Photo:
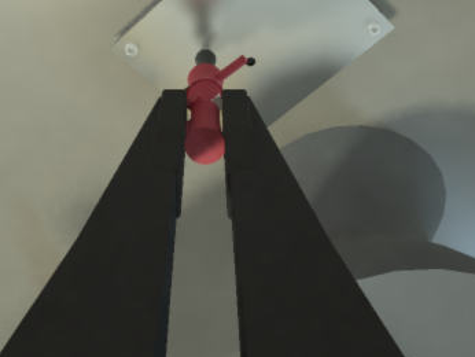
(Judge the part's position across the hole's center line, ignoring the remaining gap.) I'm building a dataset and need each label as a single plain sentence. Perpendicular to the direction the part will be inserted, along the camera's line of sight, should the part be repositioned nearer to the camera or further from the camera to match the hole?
It should be repositioned further from the camera.

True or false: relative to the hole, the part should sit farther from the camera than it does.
True

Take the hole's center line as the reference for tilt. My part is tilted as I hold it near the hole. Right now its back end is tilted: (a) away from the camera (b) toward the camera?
b

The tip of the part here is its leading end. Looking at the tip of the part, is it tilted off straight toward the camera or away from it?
Away

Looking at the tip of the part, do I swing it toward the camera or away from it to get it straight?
Toward

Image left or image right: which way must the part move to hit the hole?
Image right

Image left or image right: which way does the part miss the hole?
Image left

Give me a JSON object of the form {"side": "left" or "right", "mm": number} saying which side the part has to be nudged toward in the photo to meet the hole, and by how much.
{"side": "right", "mm": 15.7}
